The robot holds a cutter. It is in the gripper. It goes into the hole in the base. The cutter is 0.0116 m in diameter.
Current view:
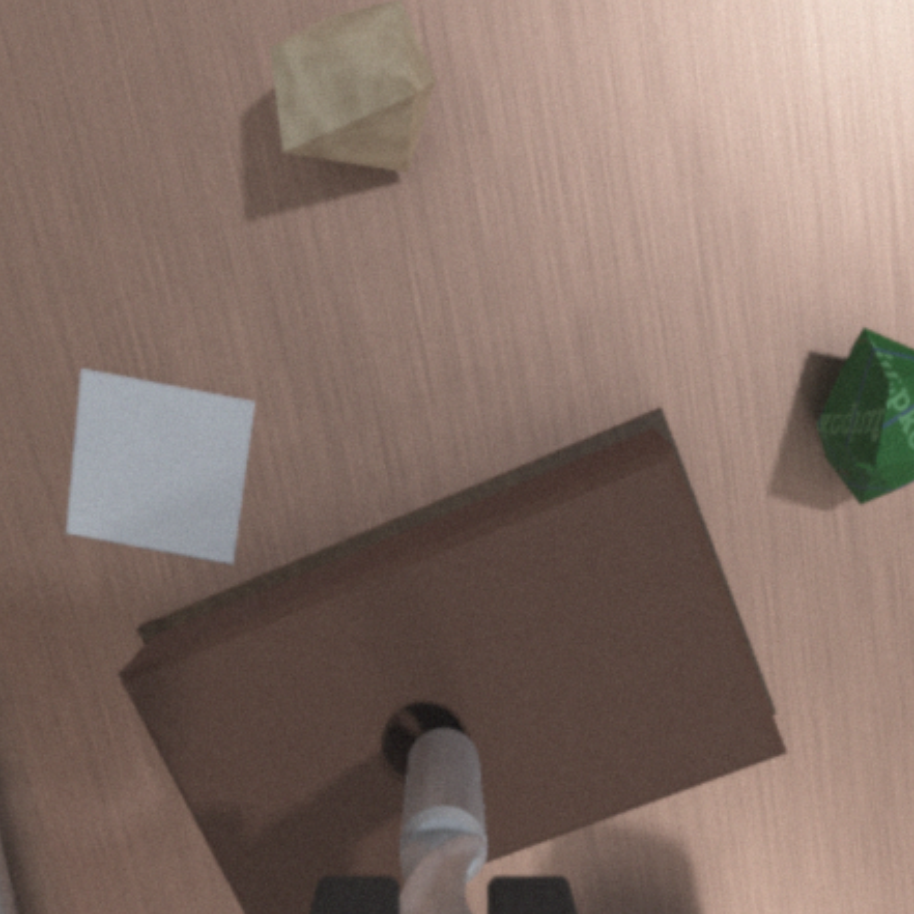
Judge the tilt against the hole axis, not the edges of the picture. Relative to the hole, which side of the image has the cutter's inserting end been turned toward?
Left
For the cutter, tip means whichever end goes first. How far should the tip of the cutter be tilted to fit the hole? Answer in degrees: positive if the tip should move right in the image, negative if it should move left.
+1.8°
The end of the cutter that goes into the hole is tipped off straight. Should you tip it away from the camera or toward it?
toward
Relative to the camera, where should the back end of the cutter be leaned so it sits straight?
Away from the camera
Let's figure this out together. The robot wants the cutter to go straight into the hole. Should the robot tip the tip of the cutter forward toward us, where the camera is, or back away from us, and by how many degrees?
Forward toward us, 6.6 degrees.
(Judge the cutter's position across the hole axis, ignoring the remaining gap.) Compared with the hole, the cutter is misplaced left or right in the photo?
Right
